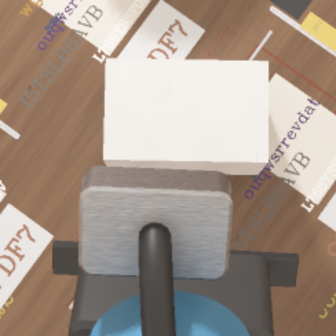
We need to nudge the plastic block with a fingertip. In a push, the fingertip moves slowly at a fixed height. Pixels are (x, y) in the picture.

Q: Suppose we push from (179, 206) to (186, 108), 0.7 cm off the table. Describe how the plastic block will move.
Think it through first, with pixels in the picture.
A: In the picture, it goes mostly up.
The center of mass is at (185, 119). Projected to the push's height, it's at (184, 126).
The push's line passes through the center of mass.
Pushing up, through the center of mass, slides it with almost no turn.
Answer: It slides along with almost no turn.
